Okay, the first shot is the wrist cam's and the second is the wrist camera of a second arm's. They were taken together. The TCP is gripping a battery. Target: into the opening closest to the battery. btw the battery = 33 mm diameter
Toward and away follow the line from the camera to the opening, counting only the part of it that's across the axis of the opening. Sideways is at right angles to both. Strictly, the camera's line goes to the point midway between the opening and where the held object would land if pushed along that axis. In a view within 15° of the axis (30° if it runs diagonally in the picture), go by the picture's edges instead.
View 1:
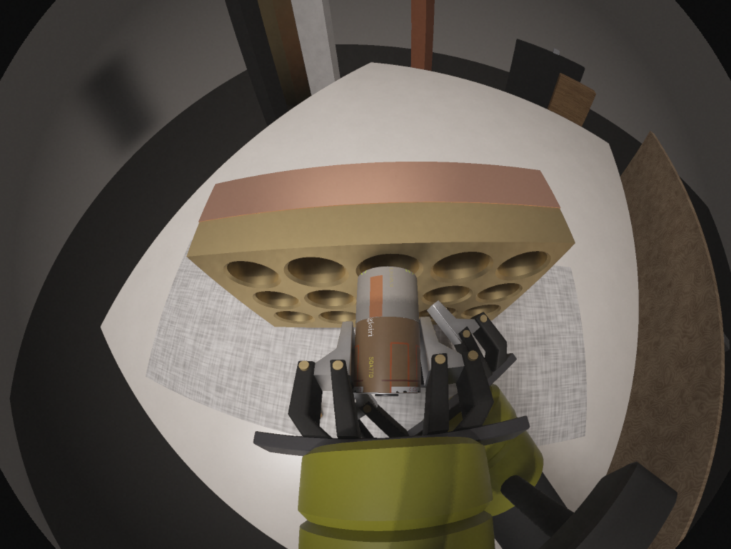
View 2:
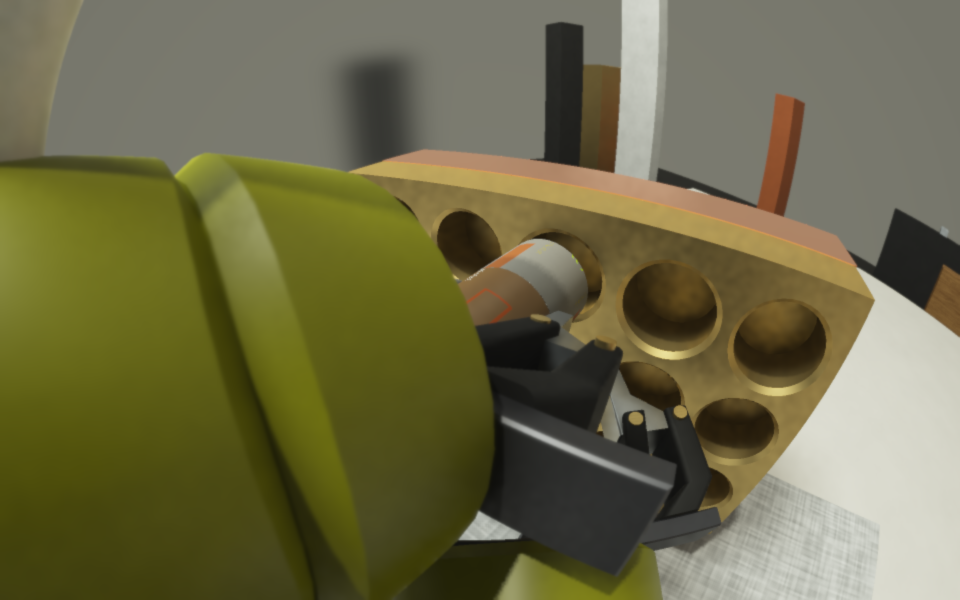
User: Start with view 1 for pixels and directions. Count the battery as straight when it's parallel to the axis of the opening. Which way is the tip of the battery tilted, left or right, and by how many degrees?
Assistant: Right, 2 degrees
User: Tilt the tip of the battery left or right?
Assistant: Left
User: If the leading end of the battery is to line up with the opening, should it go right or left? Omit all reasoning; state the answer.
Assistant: right
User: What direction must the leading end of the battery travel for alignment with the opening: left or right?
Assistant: right
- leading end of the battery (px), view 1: (387, 280)
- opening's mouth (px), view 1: (389, 271)
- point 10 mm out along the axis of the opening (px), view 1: (390, 287)
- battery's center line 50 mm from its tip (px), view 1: (387, 371)
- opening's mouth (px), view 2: (556, 277)
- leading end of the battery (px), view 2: (546, 282)
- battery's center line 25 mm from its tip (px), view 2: (508, 314)
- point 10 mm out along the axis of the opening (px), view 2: (544, 289)
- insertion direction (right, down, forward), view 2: [0.58, -0.45, 0.68]
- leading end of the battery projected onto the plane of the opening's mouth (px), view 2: (553, 275)
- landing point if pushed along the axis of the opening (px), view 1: (386, 271)
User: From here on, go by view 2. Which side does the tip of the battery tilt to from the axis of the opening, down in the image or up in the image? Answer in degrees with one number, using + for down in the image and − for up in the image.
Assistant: 1
